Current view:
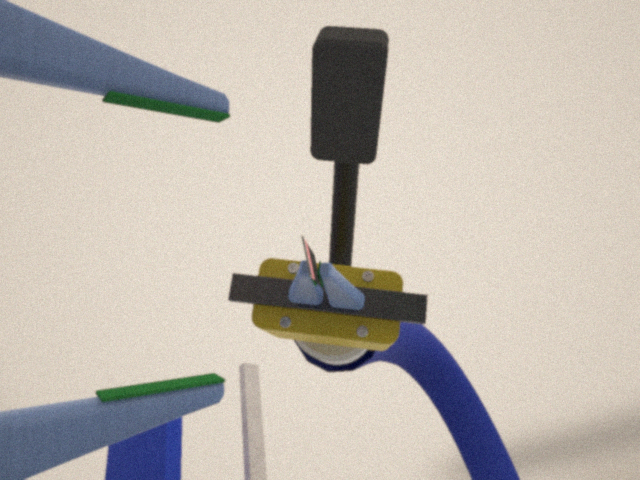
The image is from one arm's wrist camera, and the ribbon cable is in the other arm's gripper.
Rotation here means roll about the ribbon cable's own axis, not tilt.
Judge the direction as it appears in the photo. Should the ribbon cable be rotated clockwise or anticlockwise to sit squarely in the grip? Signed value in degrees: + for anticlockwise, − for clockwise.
-19

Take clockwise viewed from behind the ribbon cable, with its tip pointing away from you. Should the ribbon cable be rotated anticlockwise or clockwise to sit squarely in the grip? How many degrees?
anticlockwise, 19 deg

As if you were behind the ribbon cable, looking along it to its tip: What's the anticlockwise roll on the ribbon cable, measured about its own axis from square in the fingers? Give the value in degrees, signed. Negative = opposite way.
-19

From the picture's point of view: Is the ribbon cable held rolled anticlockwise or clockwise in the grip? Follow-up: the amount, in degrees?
anticlockwise, 19 deg
